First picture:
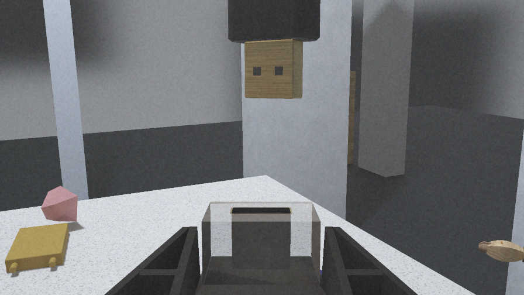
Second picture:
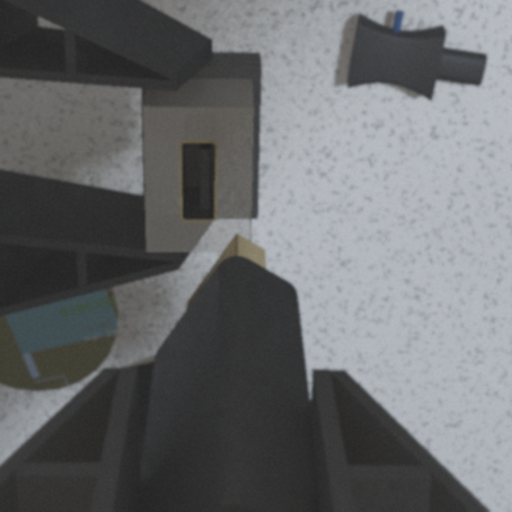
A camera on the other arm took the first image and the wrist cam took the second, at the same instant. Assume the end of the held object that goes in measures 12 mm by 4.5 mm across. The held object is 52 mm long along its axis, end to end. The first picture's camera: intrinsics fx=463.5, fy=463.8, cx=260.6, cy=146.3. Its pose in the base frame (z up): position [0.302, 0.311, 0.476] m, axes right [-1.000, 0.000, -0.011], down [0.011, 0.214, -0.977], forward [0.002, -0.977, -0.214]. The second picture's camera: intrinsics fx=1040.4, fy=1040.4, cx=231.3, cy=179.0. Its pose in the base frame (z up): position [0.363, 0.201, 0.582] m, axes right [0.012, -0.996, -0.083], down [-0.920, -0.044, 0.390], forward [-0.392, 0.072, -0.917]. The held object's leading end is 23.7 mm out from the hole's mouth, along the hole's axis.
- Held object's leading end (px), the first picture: x=273, y=98
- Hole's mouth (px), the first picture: x=261, y=210
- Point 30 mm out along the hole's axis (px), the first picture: x=261, y=67
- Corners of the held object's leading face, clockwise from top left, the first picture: x=244, y=98, x=255, y=97, x=303, y=98, x=293, y=98
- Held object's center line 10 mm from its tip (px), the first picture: x=273, y=50
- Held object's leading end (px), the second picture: x=225, y=275
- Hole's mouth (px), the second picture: x=198, y=181
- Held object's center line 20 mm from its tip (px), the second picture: x=224, y=364
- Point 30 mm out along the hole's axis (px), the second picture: x=191, y=282
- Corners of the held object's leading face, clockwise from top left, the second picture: x=236, y=231, x=266, y=249, x=215, y=318, x=186, y=302
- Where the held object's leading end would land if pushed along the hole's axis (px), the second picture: x=226, y=198
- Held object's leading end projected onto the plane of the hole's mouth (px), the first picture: x=272, y=205

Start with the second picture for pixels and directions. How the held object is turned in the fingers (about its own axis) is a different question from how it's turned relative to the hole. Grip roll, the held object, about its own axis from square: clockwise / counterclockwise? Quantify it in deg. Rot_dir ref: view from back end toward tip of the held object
32° clockwise

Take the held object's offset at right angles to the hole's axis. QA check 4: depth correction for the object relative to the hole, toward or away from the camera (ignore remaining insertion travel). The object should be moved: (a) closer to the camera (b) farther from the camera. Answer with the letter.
a

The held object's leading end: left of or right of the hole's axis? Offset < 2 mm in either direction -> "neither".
Right

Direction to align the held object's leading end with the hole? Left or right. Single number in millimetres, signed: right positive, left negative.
-4

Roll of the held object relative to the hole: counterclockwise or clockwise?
Clockwise

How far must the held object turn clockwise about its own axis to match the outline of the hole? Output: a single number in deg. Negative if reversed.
-32

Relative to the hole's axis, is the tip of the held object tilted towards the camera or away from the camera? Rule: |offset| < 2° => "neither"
neither
